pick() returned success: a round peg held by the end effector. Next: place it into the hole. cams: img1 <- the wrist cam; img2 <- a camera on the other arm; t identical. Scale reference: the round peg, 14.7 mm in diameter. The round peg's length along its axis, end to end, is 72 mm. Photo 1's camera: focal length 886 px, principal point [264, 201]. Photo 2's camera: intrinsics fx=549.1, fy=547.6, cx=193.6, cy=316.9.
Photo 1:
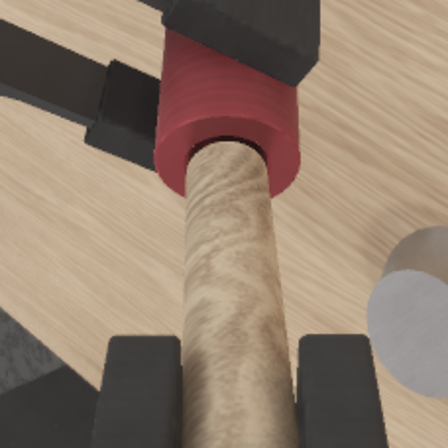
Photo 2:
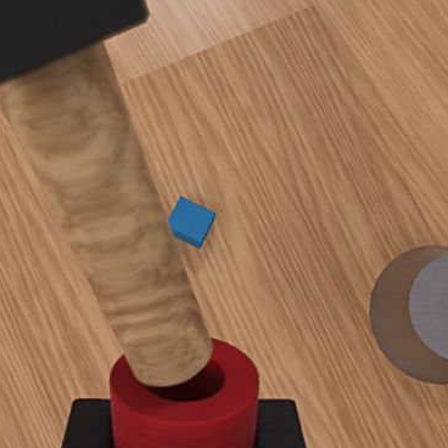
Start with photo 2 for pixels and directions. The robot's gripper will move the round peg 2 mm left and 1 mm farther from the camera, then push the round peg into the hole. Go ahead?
No. That move goes the wrong way. Tilt the round peg's rear end 17 deg right and 7 deg farther from the camera, pivoting on its tip. Move the round peg 2 mm right and 1 mm farther from the camera. Then push it straight in.
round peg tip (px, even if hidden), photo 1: [226, 170]
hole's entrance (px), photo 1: [227, 164]
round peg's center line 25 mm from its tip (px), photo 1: [230, 254]
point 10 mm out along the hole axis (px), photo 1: [226, 207]
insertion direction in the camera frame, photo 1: [-0.01, -0.79, 0.61]
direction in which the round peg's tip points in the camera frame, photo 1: [-0.06, -0.56, 0.83]
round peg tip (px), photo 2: [175, 363]
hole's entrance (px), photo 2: [184, 373]
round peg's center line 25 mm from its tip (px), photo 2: [125, 245]
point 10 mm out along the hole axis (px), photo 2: [184, 326]
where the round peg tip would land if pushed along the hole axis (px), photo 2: [175, 376]
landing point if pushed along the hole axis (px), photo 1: [226, 158]
